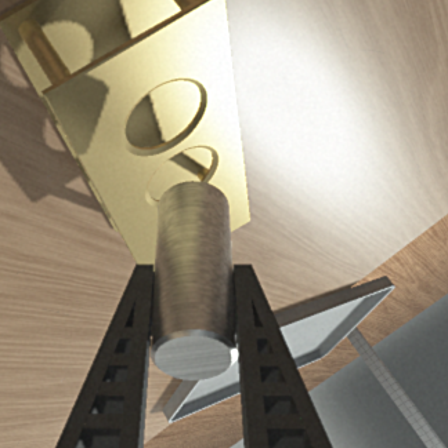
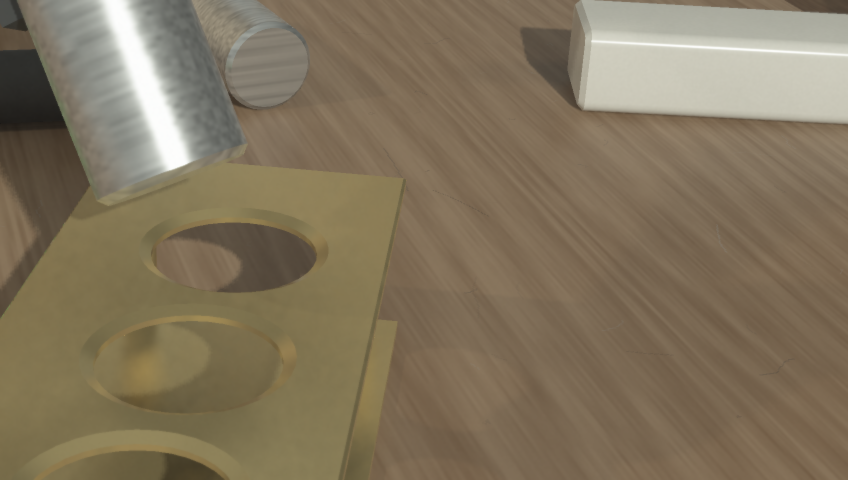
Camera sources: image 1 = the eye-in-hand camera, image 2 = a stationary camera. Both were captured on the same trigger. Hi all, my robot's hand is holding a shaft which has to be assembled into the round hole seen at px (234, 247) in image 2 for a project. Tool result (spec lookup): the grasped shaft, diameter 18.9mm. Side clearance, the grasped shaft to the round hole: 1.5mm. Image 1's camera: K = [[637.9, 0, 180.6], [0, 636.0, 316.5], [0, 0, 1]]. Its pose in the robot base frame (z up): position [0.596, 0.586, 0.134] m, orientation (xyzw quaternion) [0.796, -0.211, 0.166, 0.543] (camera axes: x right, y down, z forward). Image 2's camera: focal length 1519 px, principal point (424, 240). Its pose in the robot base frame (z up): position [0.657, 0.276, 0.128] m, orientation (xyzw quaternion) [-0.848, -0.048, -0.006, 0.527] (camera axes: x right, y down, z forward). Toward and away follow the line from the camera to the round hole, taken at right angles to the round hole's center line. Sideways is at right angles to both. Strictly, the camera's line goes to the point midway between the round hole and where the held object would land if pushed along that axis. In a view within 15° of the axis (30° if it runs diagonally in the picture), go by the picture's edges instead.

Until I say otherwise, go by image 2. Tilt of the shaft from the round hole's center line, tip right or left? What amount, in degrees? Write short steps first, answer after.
Tip at (176, 179)
20 mm back along its center line: (113, 20)
If it were straight, that would be at (174, 17)
The difference has a component of 64.0 px left
At about 8.86 px/mm, that's 64.0 / 8.86 = 7.2 mm
Its back end leans asin(7.2 / 20) = 21° that way, so its tip points right
So: right, 21°
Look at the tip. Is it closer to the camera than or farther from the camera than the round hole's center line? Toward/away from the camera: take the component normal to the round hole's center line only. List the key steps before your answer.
Image 2: tip at (176, 179), round hole at (234, 247)
Image 1: tip at (193, 206), round hole at (165, 119)
Let g be the gap along the axis, d the offset away from image 2's camera, and s the offset to the right in image 2
s ≈ -7.2 mm
In image 2 it looks 8.0 mm out along the axis: 0.89 g + 0.45 d + 0.01 s = 8.0
In image 1 it looks 22.2 mm out along the axis: 0.81 g - 0.59 d = 22.2
Solving: g = 16.6 mm, d = -14.9 mm
So: closer
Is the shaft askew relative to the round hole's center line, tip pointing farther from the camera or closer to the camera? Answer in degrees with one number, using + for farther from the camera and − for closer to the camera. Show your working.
If it were straight, the shaft would be seen about 66° from end-on
It's seen about 92° from end-on
Its back end leans 92 - 66 = 26° farther from the camera, so its tip points closer to the camera
So: -26
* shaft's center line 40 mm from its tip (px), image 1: (193, 325)
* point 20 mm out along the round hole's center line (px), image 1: (205, 176)
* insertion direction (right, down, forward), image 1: [-0.49, -0.79, 0.35]
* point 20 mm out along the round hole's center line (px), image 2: (235, 106)
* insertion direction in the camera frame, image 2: [-0.06, 0.89, 0.44]
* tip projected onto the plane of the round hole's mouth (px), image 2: (177, 303)
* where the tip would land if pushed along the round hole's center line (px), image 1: (163, 162)
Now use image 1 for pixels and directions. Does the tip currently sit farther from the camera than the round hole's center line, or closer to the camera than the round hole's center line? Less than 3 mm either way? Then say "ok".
farther
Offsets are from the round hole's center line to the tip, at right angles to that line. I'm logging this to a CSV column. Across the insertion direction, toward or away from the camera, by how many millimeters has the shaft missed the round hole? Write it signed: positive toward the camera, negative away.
-15.1
